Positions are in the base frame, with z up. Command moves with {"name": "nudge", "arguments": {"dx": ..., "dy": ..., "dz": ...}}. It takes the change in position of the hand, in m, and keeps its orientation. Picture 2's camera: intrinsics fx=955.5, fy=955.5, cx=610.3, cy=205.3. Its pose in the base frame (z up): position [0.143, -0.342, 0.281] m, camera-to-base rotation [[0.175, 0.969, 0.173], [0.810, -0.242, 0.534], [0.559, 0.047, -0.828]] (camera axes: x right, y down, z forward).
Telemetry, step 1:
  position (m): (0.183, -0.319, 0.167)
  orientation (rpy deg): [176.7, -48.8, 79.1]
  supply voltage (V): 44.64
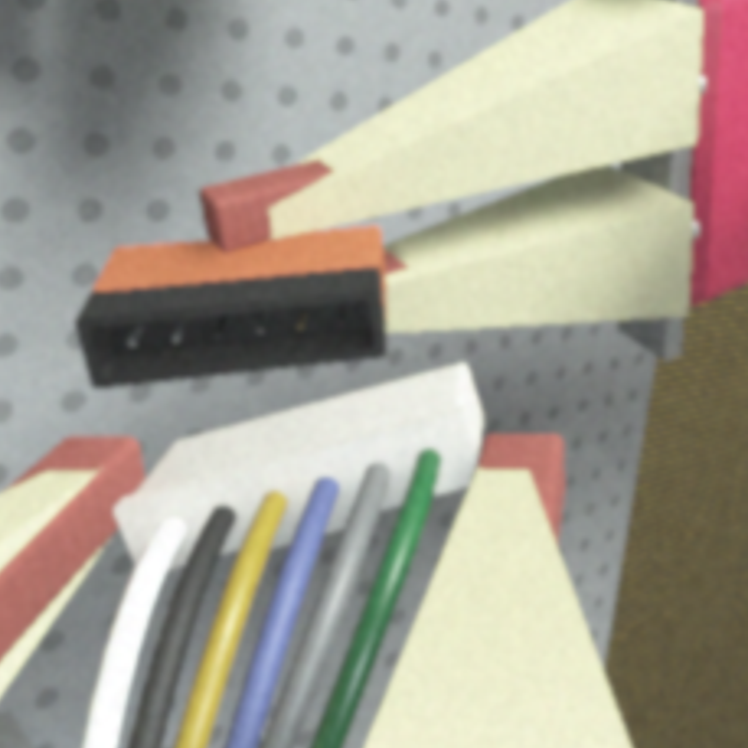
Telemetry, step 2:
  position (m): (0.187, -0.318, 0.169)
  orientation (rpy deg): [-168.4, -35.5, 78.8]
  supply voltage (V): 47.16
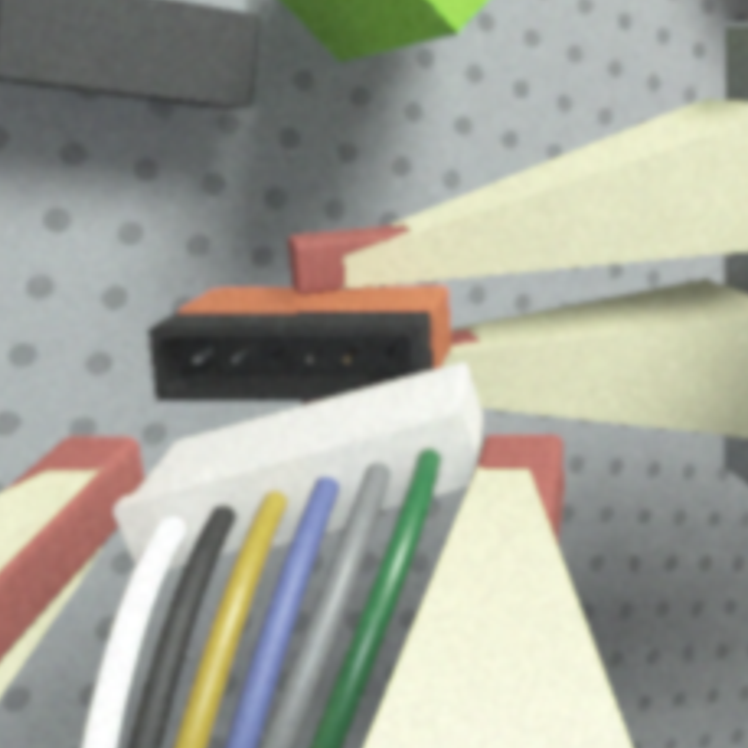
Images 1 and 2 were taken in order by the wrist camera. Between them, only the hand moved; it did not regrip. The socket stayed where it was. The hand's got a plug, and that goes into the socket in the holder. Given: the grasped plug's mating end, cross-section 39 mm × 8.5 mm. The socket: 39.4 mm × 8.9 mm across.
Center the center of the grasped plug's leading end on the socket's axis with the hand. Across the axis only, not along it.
{"name": "nudge", "arguments": {"dx": -0.003, "dy": -0.012, "dz": -0.008}}
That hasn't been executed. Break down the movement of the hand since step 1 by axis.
(0.004, 0.001, 0.002)
